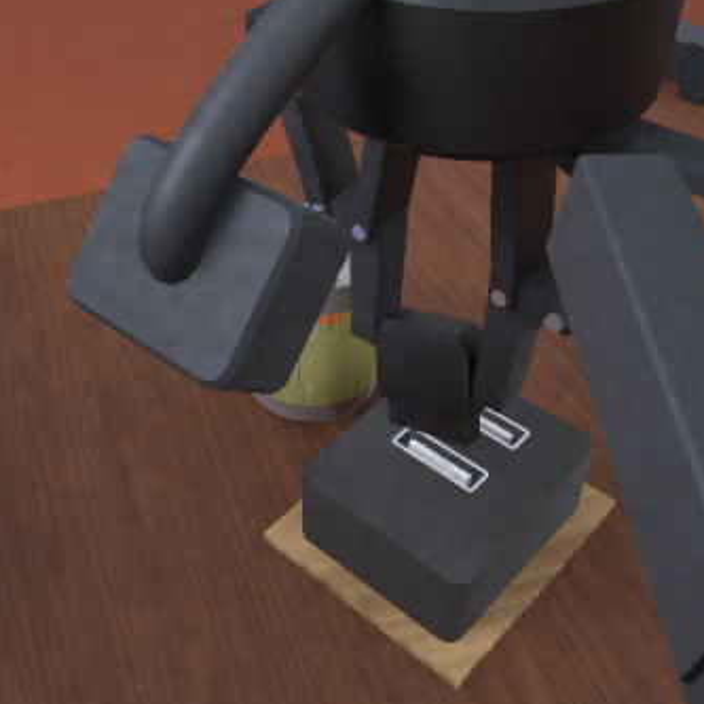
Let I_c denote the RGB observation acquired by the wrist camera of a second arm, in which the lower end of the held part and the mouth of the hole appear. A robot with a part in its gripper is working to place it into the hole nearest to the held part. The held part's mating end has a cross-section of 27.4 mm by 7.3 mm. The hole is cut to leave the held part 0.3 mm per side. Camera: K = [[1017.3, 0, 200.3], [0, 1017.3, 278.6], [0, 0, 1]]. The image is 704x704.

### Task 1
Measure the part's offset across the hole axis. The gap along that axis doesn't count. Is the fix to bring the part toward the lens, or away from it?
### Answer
Away from the lens, 3.9 mm.

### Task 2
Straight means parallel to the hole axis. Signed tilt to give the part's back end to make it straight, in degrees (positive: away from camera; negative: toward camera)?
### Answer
-18°

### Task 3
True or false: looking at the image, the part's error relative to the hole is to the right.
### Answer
False

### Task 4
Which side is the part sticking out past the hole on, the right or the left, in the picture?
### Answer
left

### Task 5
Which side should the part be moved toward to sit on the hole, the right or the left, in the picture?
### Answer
right

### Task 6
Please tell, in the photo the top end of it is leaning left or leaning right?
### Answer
left
